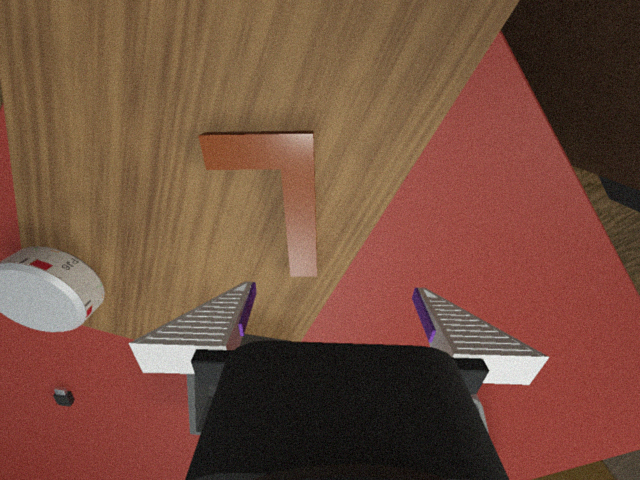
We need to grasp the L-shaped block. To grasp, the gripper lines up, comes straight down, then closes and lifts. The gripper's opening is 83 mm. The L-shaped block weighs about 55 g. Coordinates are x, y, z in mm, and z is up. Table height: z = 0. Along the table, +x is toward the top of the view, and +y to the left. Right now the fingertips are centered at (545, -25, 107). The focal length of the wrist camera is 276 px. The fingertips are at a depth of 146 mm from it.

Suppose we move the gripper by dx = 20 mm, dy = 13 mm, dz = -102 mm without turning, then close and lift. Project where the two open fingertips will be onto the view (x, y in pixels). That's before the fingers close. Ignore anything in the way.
(263, 184) and (365, 187)

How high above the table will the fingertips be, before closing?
5 mm

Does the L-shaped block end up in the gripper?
Yes.

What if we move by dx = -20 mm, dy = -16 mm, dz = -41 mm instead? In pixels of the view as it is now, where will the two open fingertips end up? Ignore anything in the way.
(295, 270) and (415, 274)

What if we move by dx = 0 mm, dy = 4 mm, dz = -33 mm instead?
(260, 252) and (391, 257)

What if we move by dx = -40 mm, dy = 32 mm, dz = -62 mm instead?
(238, 274) and (342, 278)

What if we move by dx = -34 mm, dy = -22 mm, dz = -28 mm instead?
(303, 298) and (425, 302)

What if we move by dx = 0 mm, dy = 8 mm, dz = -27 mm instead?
(252, 257) and (387, 262)

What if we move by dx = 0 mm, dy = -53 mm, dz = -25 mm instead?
(352, 261) and (489, 265)

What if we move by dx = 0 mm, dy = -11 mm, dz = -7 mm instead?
(278, 278) and (428, 283)

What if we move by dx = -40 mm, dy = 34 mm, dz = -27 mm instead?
(222, 305) and (342, 309)
